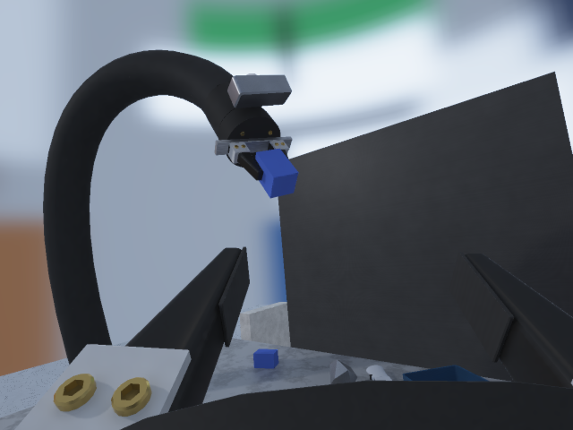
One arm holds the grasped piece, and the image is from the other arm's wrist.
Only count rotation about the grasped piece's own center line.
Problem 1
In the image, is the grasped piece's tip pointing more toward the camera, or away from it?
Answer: Toward
